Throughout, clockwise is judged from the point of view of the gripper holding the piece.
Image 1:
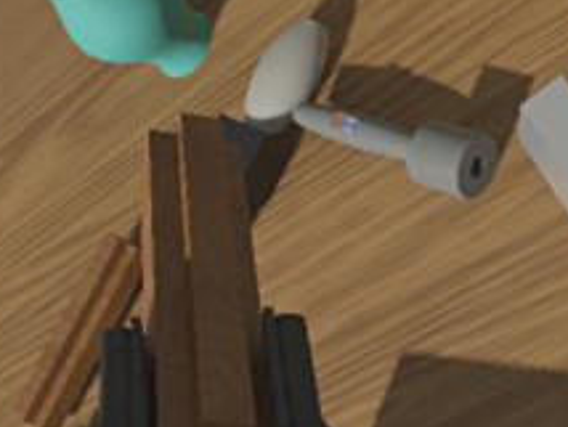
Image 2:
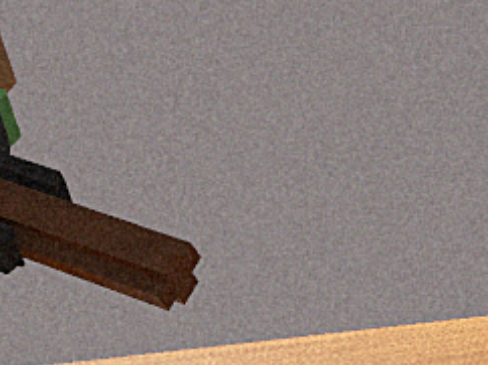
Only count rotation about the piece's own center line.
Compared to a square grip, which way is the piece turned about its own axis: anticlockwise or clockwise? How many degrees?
clockwise, 16.5°
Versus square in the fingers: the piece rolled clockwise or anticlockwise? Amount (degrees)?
clockwise, 16.5°
